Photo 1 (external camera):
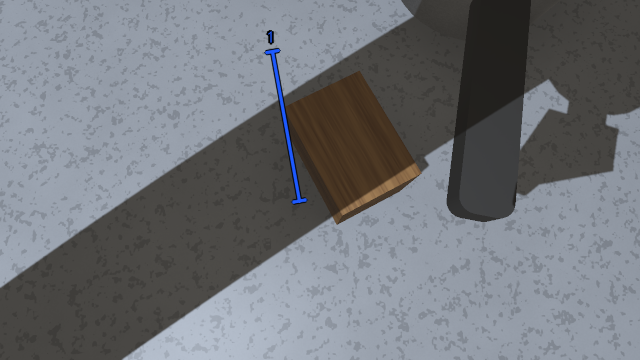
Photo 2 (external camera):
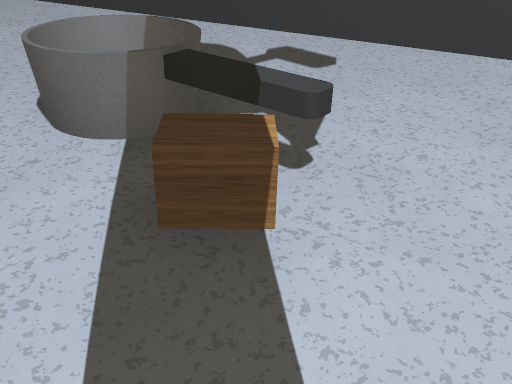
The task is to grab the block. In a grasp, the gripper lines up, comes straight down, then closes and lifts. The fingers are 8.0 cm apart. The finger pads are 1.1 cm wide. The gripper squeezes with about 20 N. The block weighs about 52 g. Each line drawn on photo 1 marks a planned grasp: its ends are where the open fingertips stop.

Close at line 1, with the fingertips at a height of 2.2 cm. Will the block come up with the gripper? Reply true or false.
false

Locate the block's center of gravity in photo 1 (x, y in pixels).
[347, 153]
